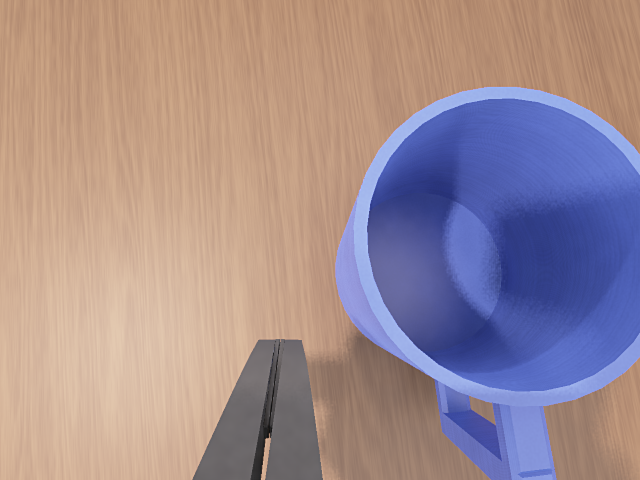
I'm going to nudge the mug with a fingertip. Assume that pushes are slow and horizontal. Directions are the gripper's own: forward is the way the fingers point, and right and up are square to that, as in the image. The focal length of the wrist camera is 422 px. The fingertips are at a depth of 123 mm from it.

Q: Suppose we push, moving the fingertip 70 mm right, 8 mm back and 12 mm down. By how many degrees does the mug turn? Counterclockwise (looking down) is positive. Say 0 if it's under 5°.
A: 13

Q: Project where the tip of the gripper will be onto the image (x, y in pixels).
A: (524, 396)

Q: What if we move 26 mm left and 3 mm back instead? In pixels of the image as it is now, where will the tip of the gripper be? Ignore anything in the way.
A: (187, 349)

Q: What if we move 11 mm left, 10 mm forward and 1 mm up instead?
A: (246, 321)
